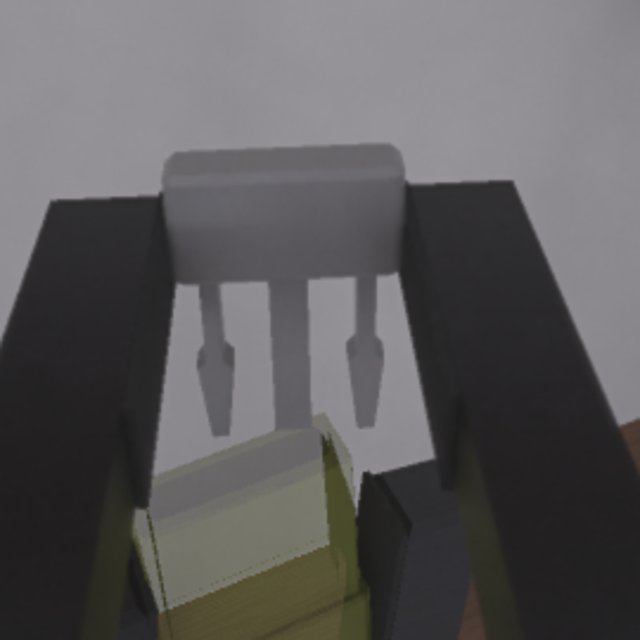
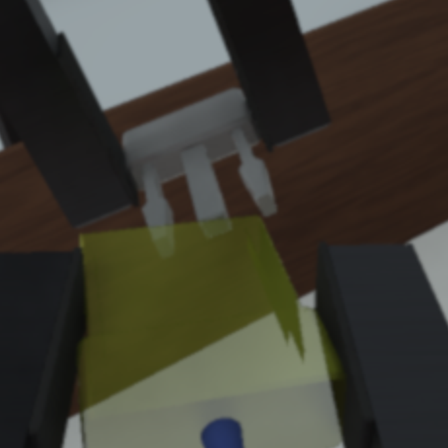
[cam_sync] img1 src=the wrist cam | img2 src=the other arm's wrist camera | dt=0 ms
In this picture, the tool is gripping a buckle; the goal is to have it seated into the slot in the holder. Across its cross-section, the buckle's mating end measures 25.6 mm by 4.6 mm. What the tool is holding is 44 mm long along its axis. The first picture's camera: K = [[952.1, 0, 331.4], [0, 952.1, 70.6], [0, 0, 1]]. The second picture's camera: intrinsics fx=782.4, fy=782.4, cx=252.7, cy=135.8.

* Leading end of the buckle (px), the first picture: (293, 419)
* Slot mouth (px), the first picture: (238, 471)
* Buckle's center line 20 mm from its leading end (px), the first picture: (289, 310)
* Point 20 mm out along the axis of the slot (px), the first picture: (225, 362)
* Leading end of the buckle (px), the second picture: (215, 226)
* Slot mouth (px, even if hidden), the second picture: (172, 248)
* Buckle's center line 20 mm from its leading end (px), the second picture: (199, 172)
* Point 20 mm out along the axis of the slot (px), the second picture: (158, 193)
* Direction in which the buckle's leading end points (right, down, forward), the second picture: [0.20, 0.46, -0.87]
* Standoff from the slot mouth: 5.7 mm
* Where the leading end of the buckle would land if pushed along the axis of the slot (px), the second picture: (221, 243)
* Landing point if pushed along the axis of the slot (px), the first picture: (295, 449)

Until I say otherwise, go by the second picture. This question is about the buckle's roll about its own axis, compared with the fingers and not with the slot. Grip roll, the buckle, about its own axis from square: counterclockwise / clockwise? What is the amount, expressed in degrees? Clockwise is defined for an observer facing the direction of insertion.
0 degrees

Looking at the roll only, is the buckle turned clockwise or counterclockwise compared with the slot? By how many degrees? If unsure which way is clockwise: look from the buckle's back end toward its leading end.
21 degrees clockwise

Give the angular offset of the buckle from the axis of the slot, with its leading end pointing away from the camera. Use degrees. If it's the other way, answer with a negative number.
+2

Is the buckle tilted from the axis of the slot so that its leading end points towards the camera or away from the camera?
Away

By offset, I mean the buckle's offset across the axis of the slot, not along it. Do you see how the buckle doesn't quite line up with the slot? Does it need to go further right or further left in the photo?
It needs to go further left.

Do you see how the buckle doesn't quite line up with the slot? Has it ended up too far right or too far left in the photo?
It's ended up too far right.

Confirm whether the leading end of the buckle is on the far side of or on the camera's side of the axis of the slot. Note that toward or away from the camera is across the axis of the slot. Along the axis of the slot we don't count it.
Far side

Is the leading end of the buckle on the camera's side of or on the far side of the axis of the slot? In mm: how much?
2.2 mm to the far side

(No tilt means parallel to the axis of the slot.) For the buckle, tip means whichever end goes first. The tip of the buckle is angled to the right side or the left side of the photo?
It is angled to the left side.

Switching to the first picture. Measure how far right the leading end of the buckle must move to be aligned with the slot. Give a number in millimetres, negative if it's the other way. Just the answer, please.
-8.5
